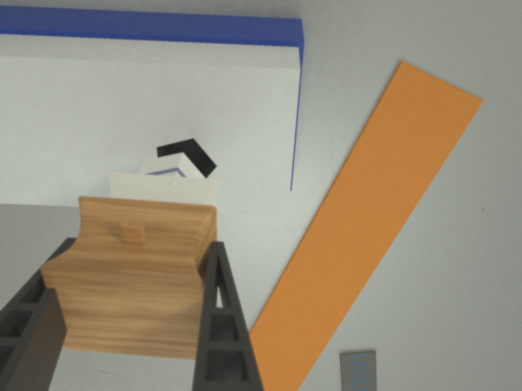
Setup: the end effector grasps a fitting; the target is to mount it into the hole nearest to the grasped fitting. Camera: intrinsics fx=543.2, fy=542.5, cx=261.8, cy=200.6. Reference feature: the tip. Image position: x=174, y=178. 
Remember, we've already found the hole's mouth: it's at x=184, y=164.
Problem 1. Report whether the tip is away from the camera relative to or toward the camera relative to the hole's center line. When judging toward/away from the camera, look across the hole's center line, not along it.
Toward
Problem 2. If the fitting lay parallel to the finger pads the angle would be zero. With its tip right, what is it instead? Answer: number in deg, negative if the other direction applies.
+4
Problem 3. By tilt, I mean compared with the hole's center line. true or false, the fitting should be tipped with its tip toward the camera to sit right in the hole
false
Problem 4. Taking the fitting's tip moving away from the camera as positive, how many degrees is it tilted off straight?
-2°
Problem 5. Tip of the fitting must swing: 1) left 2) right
1
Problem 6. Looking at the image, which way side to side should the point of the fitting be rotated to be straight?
Left
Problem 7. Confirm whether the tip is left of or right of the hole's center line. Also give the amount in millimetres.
1.8 mm left
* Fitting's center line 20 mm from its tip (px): x=159, y=223
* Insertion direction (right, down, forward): [0.02, -0.59, 0.80]
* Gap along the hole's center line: 11.9 mm
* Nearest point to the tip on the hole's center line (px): x=178, y=187
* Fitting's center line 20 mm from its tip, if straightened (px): x=162, y=222
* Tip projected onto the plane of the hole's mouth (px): x=180, y=156
